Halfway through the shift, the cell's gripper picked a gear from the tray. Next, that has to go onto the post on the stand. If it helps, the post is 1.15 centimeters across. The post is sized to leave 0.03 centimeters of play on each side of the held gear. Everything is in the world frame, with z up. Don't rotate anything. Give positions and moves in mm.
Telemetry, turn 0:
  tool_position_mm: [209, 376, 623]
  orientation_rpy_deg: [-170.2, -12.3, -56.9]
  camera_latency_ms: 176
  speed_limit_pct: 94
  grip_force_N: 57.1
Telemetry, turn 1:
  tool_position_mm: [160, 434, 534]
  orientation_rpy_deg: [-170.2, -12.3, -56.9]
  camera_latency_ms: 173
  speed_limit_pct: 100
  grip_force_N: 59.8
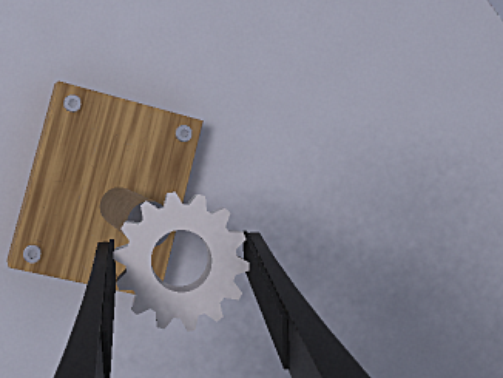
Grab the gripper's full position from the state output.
[160, 434, 534]

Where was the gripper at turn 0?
[209, 376, 623]
